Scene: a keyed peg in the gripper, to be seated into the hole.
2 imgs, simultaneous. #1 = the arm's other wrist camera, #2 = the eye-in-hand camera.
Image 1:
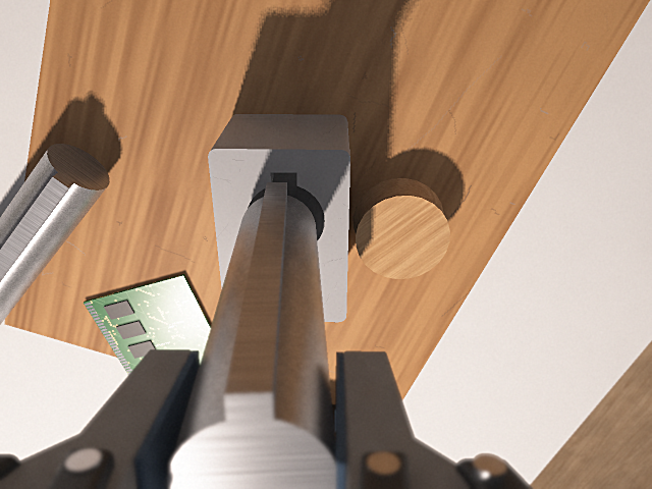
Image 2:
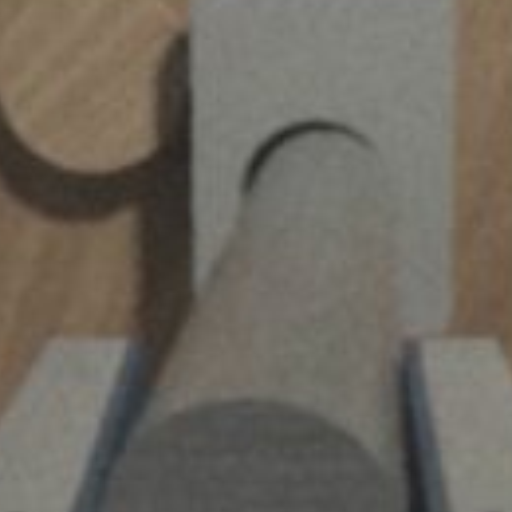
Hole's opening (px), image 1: (285, 220)
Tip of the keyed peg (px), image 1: (278, 230)
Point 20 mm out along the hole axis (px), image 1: (280, 244)
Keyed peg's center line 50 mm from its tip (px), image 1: (272, 289)
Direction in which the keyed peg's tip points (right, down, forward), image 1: [-0.06, -0.36, 0.93]
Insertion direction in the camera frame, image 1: [0.01, -0.46, 0.89]
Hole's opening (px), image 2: (315, 196)
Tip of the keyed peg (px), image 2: (325, 202)
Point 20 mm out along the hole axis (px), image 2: (315, 210)
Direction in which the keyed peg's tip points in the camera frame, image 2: [0.06, -0.25, 0.97]
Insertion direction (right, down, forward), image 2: [0.00, -0.14, 0.99]
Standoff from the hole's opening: 9 mm
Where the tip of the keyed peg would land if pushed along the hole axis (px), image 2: (325, 196)
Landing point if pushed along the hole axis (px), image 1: (280, 220)
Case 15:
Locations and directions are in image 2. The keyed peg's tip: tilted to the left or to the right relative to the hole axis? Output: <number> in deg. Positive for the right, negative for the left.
4
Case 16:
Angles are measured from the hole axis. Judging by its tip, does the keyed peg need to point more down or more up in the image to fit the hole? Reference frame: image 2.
down
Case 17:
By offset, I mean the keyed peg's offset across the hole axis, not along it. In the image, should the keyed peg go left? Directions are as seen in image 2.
Yes
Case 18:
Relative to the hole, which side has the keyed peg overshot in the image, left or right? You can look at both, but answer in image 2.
Right
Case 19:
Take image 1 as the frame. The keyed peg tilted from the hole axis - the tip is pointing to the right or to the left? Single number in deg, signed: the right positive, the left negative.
-2
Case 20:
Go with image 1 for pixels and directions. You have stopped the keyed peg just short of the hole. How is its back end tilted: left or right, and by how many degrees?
Right, 2°
